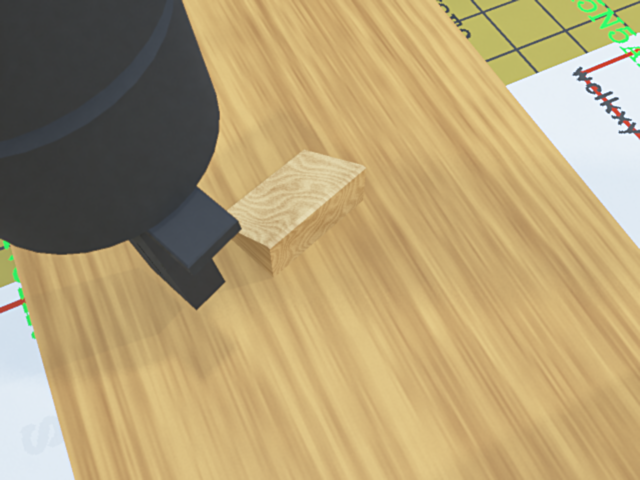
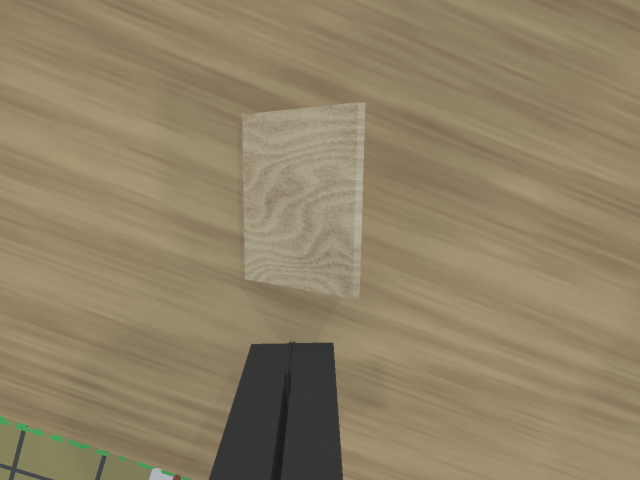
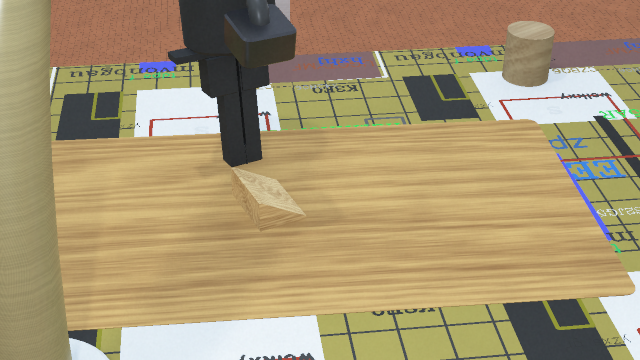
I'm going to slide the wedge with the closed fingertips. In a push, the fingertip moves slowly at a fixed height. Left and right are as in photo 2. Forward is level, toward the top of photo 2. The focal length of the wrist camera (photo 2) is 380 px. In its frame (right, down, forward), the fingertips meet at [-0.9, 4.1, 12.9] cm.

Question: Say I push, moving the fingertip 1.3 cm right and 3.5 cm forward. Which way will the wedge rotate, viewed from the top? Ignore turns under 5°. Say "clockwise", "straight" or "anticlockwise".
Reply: anticlockwise
